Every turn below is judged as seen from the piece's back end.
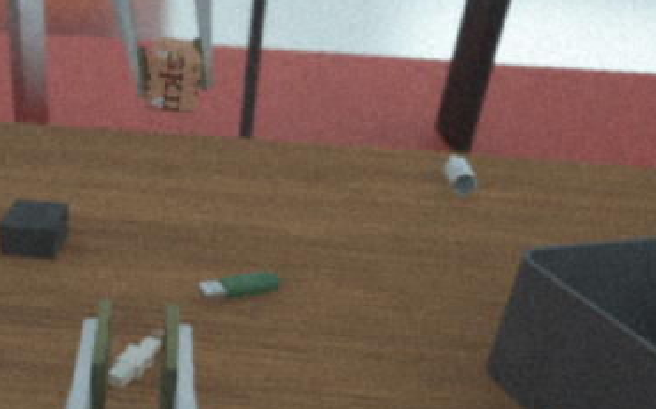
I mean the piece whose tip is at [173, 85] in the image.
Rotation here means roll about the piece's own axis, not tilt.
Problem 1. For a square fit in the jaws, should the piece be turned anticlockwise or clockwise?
Clockwise
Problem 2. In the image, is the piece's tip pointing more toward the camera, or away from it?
Toward
